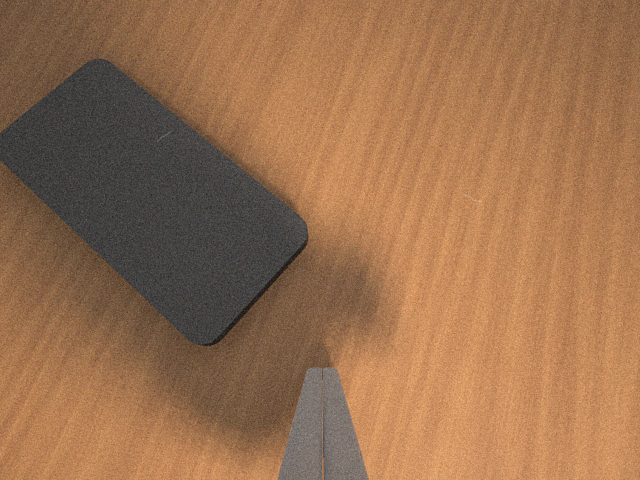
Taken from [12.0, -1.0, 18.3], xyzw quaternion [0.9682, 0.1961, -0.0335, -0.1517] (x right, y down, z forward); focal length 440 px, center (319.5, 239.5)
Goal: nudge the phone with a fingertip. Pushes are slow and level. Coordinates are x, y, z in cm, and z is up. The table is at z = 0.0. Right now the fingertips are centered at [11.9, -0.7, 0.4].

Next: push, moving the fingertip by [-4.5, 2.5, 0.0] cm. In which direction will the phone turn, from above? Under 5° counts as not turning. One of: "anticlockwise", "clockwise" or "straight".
straight
